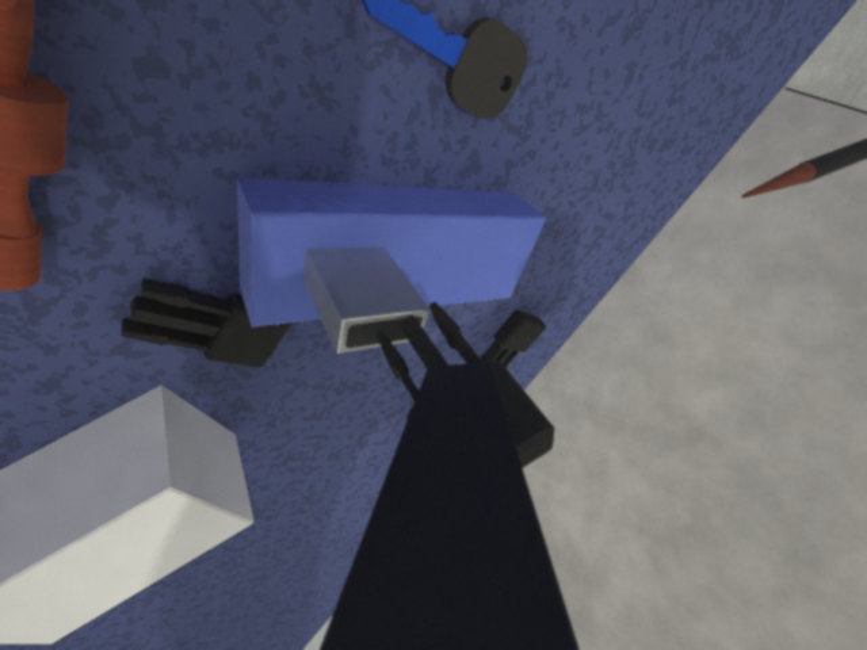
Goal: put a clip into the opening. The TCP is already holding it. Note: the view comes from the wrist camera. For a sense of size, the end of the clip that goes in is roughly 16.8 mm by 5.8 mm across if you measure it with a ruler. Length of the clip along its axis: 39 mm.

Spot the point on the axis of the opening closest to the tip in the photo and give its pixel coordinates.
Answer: (385, 332)

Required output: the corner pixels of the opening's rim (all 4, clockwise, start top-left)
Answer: (348, 325), (423, 315), (416, 337), (344, 349)

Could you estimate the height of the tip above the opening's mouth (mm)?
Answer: 0.2 mm

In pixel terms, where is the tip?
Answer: (408, 325)

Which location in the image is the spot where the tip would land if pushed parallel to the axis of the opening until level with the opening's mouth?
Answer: (408, 324)

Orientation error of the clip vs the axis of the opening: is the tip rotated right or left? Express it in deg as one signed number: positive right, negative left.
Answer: 0

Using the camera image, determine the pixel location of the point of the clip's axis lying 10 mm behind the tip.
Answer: (429, 355)

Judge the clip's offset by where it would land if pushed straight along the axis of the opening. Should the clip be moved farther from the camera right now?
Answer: No

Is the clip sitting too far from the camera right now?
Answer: Yes

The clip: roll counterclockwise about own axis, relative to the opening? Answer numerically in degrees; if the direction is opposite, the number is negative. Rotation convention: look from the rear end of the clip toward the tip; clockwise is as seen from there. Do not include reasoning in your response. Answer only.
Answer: 29

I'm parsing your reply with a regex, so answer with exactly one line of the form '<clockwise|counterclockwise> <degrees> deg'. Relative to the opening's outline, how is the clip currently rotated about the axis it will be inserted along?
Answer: counterclockwise 29 deg

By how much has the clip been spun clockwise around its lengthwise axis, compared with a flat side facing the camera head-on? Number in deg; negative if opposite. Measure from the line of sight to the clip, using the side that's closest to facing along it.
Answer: 8

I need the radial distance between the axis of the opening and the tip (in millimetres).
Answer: 5.6 mm
